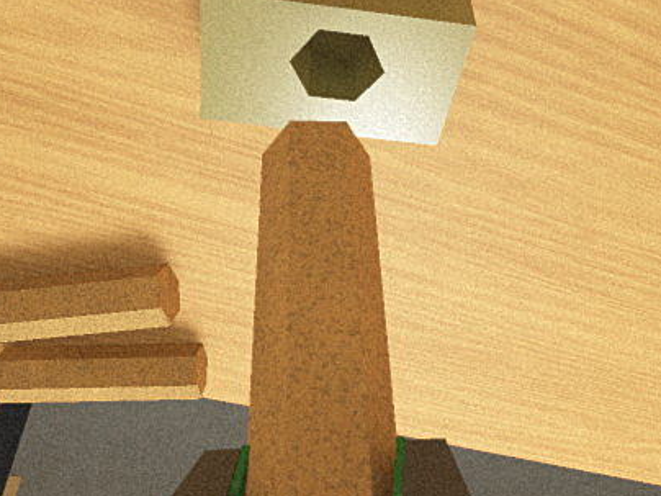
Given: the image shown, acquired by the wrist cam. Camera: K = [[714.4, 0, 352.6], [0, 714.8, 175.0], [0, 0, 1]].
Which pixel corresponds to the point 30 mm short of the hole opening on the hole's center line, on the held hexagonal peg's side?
(336,156)
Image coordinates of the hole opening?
(337,67)
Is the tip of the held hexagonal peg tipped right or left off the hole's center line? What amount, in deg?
left, 3°
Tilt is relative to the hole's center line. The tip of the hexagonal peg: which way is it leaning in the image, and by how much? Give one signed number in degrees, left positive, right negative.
3°
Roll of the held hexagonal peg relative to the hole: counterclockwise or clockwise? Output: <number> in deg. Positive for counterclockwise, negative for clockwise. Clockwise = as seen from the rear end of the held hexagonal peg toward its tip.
4
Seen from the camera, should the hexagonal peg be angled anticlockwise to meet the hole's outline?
No
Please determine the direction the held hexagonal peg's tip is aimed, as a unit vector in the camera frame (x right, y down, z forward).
[-0.05, -0.73, 0.69]
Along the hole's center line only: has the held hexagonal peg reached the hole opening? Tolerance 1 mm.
no
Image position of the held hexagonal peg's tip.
(316,153)
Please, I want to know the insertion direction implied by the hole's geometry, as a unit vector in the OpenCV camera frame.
[-0.01, -0.72, 0.69]
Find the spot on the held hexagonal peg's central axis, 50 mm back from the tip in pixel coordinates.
(321,372)
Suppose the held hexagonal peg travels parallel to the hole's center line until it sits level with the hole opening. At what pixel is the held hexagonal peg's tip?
(319,67)
